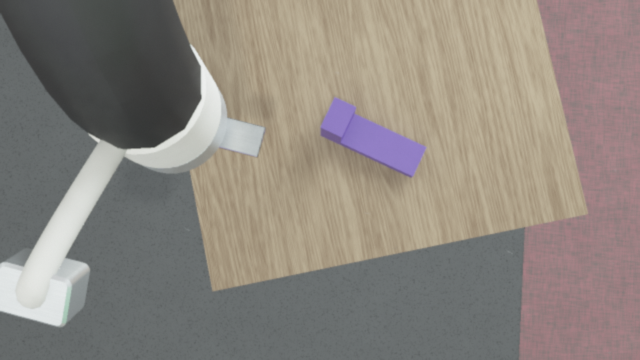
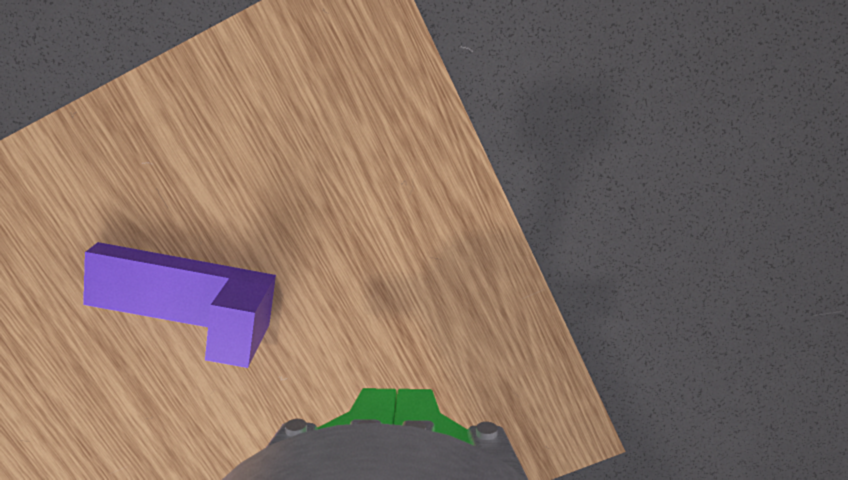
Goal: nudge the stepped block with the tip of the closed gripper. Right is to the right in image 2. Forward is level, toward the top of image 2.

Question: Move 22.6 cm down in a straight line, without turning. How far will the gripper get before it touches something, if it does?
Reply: About 21.8 cm
